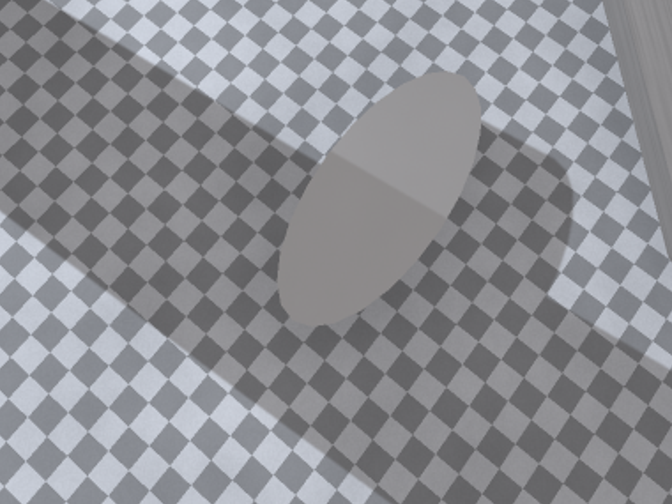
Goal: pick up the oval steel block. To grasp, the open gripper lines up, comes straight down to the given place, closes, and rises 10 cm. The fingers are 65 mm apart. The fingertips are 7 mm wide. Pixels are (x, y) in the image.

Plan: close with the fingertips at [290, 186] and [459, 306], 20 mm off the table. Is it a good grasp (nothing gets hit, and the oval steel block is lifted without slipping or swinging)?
Yes
